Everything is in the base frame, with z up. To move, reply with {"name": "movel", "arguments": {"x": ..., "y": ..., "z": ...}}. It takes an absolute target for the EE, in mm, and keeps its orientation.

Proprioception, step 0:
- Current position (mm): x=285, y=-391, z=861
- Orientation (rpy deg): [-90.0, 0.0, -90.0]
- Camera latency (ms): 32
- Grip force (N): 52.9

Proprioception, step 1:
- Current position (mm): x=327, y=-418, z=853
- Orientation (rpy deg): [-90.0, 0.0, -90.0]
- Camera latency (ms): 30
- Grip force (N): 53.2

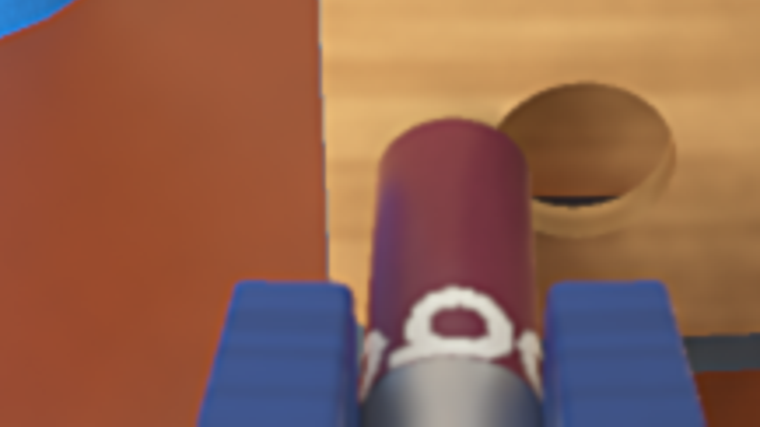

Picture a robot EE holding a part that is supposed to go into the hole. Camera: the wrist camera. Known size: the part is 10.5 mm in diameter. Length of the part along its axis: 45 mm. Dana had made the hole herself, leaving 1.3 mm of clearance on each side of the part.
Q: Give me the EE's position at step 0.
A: x=285, y=-391, z=861
